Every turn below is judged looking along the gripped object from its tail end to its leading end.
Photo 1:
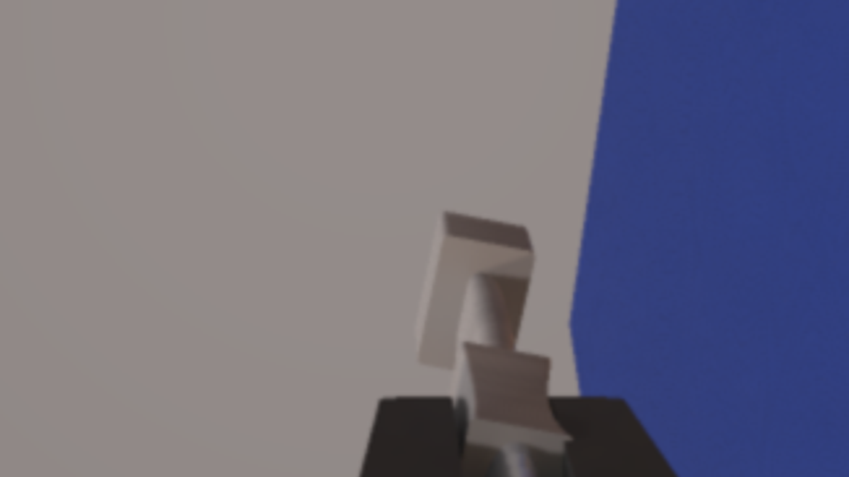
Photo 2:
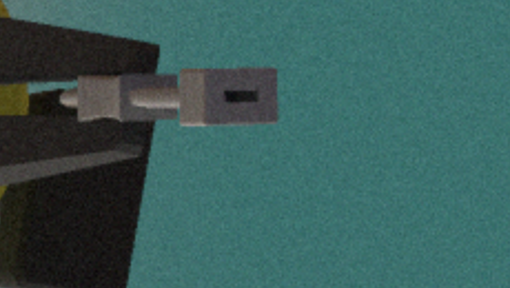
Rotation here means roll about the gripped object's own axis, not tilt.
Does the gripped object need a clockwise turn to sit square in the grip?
no

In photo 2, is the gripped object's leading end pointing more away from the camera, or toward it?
toward
